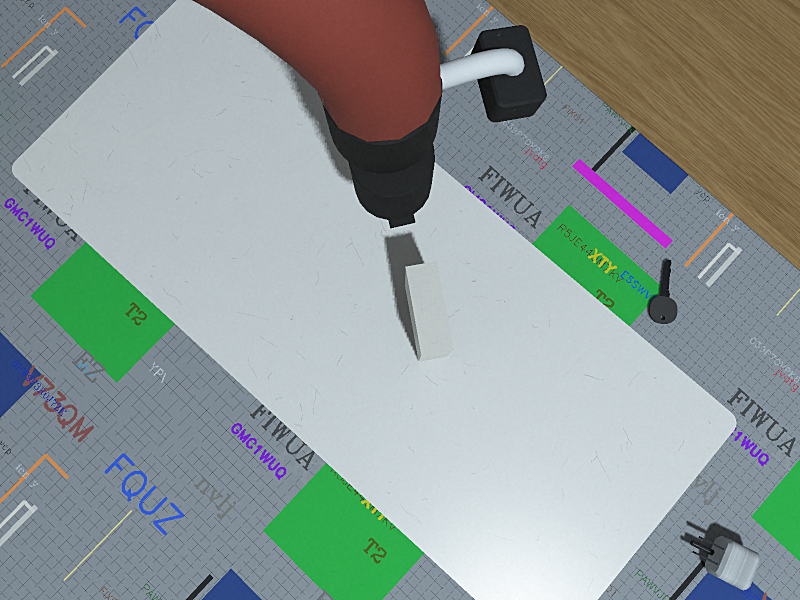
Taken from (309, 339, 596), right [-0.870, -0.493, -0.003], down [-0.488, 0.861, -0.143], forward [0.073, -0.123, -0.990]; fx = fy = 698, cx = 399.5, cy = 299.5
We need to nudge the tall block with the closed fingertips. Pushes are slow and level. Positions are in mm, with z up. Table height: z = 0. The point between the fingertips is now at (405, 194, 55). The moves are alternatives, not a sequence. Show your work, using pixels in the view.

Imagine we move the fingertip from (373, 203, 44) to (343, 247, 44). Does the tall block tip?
Center of mass: (427, 314)
Path: (416, 214) to (421, 279)
The push is 44 mm up, and the edge of the base is 35 mm past the center of mass.
Tipping takes table friction over about 0.8, and most tables have less.
Answer: No.

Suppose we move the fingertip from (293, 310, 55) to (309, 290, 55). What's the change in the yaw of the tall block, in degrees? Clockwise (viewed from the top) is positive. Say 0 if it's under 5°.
Center of mass: (427, 314)
Path: (439, 378) to (433, 346)
The line of the push goes through the center of mass.
That leaves almost no lever to turn it.
Answer: 0
